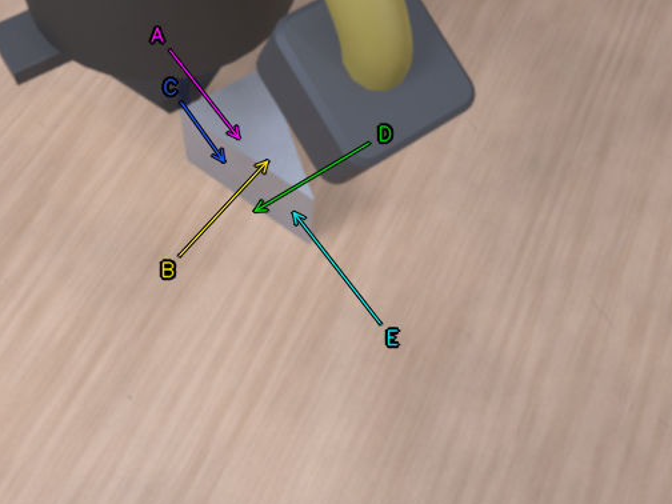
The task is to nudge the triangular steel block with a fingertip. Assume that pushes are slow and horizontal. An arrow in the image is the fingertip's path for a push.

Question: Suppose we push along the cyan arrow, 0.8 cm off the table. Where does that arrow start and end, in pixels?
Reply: From (380, 323) to (293, 212)

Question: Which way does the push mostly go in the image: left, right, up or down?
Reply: up

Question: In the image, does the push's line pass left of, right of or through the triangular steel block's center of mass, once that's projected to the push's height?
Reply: Through it

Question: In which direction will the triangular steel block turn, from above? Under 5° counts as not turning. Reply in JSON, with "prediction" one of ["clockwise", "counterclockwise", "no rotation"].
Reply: {"prediction": "no rotation"}
